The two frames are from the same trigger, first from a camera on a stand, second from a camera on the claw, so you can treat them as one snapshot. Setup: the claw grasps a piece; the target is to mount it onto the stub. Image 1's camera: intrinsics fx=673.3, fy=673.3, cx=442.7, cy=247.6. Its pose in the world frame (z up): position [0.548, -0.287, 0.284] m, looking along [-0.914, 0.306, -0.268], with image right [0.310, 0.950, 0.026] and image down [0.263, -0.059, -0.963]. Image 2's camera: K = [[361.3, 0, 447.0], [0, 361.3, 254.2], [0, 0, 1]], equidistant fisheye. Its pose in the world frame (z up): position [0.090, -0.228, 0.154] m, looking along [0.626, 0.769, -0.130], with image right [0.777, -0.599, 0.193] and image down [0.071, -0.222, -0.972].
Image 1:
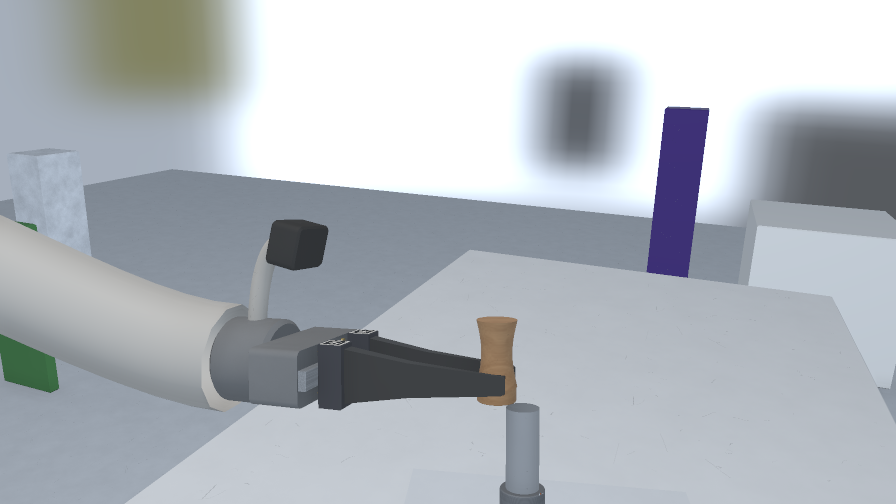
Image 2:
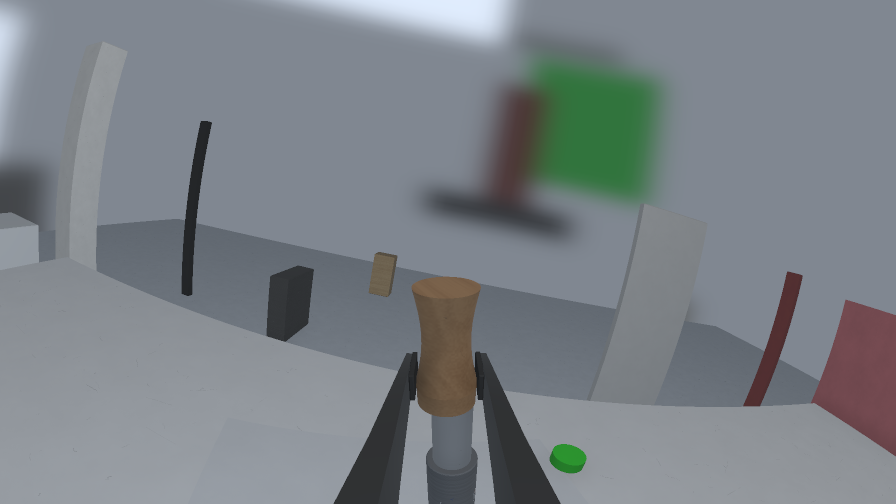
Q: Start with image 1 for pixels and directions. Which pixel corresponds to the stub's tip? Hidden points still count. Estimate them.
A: [522, 407]
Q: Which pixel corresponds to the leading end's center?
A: [496, 400]
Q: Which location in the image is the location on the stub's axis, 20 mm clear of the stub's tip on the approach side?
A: [523, 376]
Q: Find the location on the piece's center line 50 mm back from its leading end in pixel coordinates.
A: [496, 323]
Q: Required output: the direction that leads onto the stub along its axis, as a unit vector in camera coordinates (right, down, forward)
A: [0.00, 1.00, 0.05]
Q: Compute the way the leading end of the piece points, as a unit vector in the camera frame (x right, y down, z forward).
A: [0.00, 1.00, 0.05]
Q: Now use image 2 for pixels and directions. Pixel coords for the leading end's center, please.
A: [446, 399]
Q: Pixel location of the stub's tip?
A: [452, 382]
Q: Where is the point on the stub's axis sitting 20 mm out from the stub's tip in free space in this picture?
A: [452, 346]
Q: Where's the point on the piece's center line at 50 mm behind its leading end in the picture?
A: [446, 293]
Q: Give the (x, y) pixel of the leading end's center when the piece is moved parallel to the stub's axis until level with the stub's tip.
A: [446, 404]
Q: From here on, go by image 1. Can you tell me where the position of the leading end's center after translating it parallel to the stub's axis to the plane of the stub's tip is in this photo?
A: [496, 403]
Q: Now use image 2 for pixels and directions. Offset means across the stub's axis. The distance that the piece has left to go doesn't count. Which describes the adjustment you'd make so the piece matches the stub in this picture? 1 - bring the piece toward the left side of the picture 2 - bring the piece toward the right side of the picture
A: 2
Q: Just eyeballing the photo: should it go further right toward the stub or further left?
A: It should go further right.
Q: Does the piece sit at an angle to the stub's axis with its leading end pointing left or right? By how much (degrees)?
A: 0.0°
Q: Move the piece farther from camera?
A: Yes
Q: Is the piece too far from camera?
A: No
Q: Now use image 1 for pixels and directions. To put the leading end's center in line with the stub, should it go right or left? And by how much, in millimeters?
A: Right, 17 mm
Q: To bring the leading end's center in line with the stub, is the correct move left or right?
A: Right
